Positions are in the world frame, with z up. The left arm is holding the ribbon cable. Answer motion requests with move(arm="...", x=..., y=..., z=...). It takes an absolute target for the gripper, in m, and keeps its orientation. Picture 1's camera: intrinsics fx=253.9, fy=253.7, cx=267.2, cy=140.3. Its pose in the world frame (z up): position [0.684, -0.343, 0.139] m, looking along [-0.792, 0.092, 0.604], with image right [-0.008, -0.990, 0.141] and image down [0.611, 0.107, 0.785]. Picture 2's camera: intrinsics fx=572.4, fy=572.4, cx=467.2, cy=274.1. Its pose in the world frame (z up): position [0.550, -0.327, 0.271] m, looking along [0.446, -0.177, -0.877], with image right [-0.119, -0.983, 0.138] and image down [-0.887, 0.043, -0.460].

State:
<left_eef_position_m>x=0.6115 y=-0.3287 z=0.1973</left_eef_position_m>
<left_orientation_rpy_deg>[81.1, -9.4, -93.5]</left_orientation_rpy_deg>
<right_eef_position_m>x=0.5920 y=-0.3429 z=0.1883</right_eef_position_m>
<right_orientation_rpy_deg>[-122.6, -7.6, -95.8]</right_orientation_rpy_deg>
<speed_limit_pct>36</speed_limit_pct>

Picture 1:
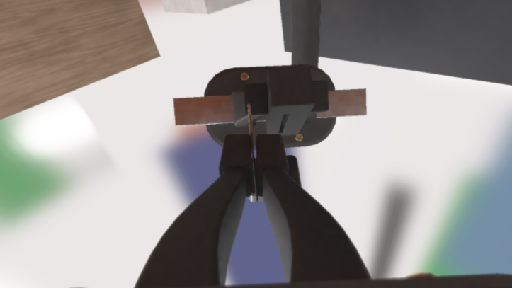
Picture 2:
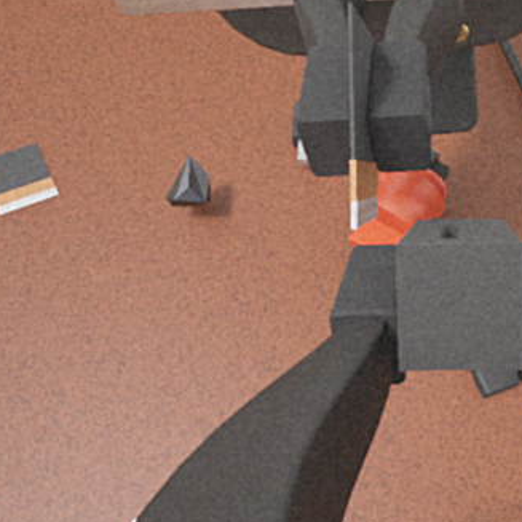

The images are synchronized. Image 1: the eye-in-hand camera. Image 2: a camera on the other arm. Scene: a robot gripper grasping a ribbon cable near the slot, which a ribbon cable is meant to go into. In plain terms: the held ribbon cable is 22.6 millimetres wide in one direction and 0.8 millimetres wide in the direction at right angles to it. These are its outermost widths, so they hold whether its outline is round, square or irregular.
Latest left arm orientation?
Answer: [81.1, -9.4, -93.5]
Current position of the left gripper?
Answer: x=0.6115 y=-0.3287 z=0.1973
